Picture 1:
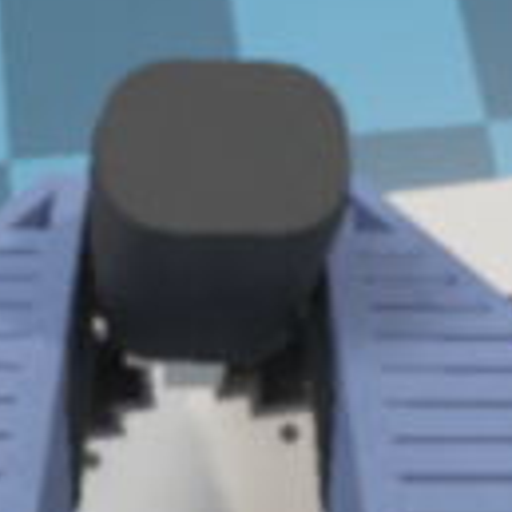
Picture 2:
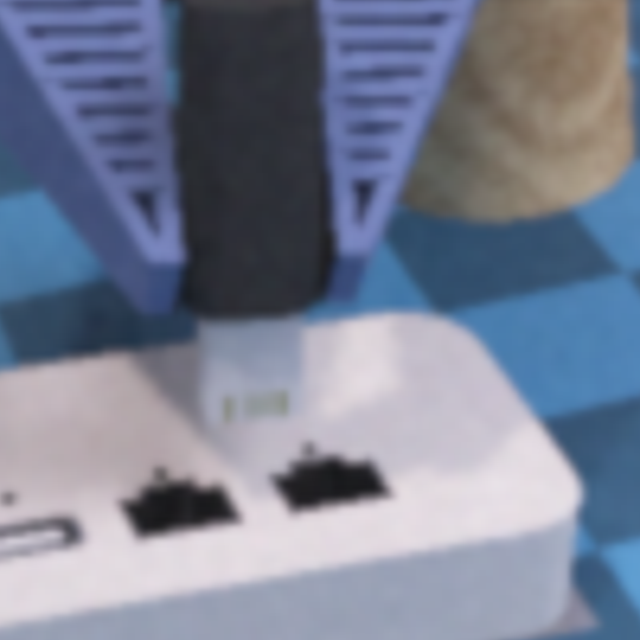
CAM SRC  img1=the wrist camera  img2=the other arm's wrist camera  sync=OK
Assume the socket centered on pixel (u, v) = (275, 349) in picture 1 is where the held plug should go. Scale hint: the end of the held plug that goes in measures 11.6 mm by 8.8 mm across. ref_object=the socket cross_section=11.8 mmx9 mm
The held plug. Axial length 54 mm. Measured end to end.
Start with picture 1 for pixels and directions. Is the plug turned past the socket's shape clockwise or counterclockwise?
clockwise

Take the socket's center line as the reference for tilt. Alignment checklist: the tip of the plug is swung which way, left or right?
left

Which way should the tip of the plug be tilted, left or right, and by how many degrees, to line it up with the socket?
Right, 2 degrees

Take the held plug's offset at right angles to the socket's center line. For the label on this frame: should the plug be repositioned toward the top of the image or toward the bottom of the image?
Top

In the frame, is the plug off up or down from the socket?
down

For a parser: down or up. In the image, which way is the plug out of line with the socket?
down

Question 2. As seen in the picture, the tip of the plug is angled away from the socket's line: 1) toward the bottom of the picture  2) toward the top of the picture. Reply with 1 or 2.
2

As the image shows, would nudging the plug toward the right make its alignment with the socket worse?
No

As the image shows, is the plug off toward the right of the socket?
No

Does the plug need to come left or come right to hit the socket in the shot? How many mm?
Right, 8.8 mm
